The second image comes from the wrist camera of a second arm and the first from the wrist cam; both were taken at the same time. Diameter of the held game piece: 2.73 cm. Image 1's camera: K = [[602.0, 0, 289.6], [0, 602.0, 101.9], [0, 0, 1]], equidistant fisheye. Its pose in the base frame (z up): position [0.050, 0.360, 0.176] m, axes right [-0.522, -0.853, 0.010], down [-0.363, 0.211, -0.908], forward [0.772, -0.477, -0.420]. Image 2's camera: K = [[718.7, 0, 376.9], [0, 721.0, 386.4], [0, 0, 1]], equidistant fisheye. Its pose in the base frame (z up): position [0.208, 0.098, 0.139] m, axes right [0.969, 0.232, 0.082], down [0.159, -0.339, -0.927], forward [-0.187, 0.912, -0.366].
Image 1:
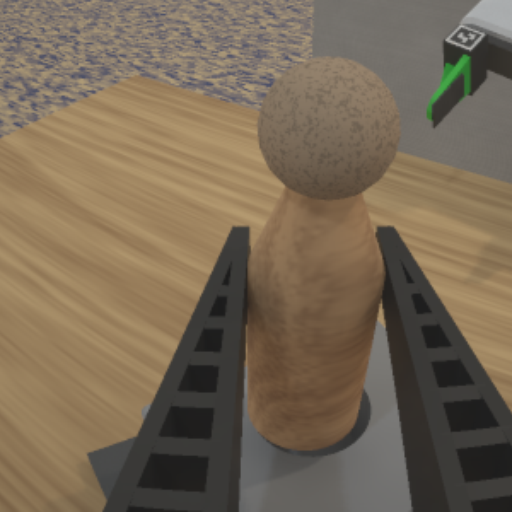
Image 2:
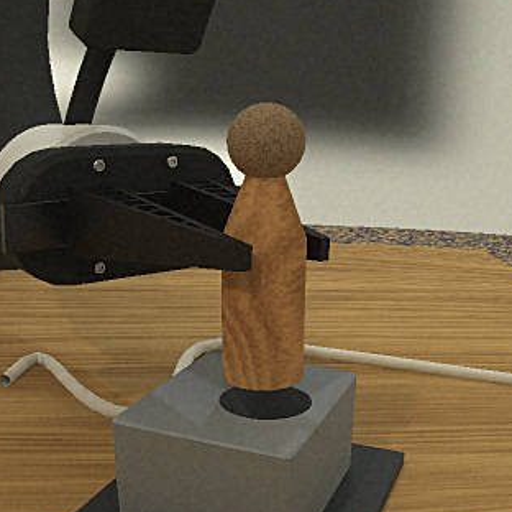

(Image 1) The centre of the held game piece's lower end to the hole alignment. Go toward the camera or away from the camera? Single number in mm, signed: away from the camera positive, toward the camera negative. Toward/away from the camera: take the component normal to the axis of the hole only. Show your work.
Image 1: leading end at (302, 406), hole at (310, 407)
Image 2: leading end at (263, 375), hole at (265, 400)
Let g be the gap along the axis, d the offset away from image 1's camera, and s the offset to the right in image 1
s ≈ -2.1 mm
In image 1 it looks 0.2 mm out along the axis: 0.59 g + 0.81 d + 0.01 s = 0.2
In image 2 it looks 8.3 mm out along the axis: 0.92 g - 0.32 d - 0.22 s = 8.3
Solving: g = 6.9 mm, d = -4.7 mm
Final answer: 4.7
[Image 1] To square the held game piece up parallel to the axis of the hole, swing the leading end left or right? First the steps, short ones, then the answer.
Leading end at (302, 406)
50 mm back along its center line: (317, 253)
If it were straight, that would be at (308, 253)
The difference has a component of 9.1 px right
At about 5.17 px/mm, that's 9.1 / 5.17 = 1.8 mm
Its top leans asin(1.8 / 50) = 2° that way, so its leading end points left
Final answer: Right
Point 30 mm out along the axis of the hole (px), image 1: (315, 330)
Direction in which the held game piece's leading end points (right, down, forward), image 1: [-0.05, 0.91, 0.42]
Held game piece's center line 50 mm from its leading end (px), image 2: (264, 228)
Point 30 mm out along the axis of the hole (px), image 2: (268, 313)
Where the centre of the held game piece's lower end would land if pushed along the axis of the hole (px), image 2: (262, 394)
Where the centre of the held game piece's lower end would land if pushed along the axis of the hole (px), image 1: (302, 421)
